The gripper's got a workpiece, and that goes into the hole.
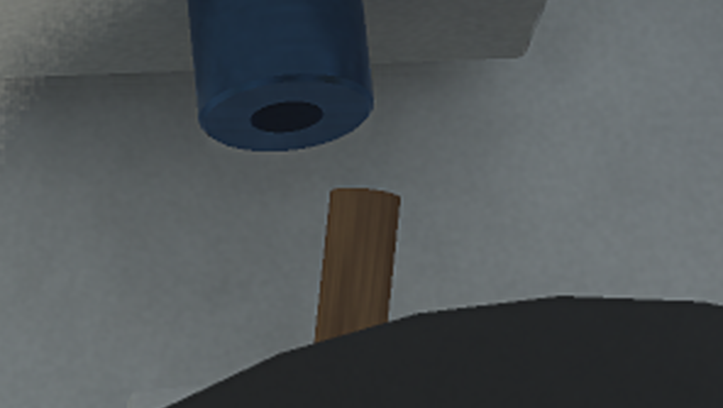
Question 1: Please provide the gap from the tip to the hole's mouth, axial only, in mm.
7.6
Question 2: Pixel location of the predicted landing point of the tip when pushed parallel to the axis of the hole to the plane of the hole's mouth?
(355, 99)
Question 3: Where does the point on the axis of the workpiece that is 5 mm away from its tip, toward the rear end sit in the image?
(358, 263)
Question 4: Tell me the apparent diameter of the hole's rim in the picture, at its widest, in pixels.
73
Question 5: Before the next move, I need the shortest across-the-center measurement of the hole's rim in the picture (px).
30
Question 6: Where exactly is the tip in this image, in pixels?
(365, 195)
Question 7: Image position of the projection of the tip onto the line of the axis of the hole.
(296, 212)
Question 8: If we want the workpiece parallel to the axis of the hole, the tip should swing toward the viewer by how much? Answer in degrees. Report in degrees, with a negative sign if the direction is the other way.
-12
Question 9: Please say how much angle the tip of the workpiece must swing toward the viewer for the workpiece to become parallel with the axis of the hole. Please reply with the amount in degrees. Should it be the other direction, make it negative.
-12
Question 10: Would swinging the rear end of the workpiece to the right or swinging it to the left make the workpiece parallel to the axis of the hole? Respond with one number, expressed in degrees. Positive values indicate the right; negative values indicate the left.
12
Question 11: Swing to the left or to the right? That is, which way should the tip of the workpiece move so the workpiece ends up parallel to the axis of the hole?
Left
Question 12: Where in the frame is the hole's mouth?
(286, 117)
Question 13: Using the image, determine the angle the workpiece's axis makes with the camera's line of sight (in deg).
79
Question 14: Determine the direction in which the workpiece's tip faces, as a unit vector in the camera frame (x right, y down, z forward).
[0.13, -0.98, 0.13]
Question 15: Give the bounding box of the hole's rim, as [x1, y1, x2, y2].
[250, 101, 323, 132]
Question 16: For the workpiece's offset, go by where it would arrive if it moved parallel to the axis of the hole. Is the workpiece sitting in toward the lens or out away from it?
in
